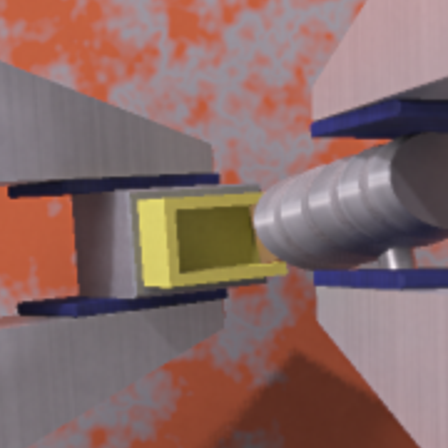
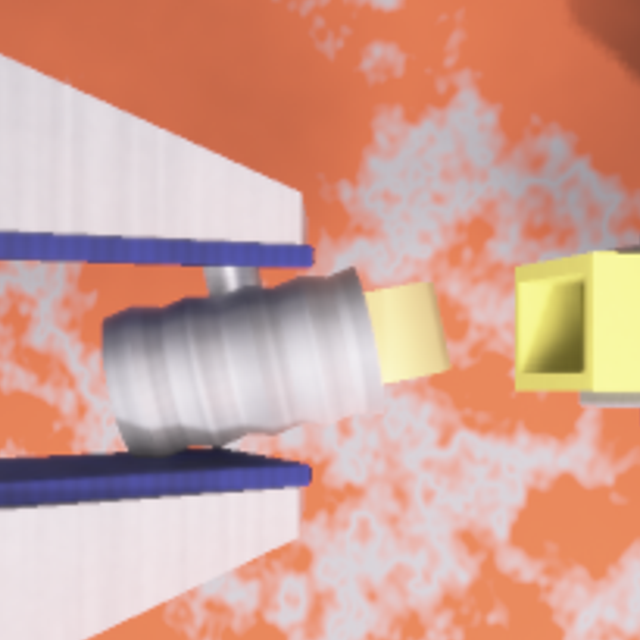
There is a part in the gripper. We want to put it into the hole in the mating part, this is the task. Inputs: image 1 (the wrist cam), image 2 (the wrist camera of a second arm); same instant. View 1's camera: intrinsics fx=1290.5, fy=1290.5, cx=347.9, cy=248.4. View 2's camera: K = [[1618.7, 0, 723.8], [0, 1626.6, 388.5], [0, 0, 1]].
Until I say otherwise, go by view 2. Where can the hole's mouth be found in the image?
(551, 325)

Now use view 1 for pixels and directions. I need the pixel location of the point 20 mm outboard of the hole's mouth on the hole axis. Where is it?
(316, 234)

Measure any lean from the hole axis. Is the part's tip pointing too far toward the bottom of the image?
Yes

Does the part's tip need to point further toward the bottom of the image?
No

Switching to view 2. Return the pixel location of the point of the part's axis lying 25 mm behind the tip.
(135, 384)

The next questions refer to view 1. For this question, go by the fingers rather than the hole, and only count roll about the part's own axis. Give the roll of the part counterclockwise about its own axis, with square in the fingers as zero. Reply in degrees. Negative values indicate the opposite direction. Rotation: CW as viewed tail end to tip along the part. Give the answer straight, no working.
3

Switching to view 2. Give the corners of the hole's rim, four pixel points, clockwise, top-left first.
(520, 282), (585, 272), (585, 372), (520, 373)

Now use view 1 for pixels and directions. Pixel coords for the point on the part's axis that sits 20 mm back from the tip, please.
(412, 193)

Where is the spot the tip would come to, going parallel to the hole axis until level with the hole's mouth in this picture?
(252, 234)

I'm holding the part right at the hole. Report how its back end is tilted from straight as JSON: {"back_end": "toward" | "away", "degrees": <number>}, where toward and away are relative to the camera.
{"back_end": "away", "degrees": 12}

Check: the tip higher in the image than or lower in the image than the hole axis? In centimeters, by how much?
0.0 cm

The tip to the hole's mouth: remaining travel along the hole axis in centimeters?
0.9 cm

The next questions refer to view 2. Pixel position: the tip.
(435, 327)

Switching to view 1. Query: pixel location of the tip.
(292, 232)

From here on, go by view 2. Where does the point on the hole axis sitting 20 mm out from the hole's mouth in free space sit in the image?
(322, 321)

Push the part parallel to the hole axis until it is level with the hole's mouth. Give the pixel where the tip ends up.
(534, 328)

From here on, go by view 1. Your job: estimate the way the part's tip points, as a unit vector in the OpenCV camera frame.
[-0.74, 0.23, 0.63]

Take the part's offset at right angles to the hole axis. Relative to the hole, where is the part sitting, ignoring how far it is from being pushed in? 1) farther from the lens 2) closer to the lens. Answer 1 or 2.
1

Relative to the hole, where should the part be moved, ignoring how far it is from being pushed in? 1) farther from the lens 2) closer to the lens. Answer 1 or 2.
2

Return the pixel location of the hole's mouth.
(227, 237)
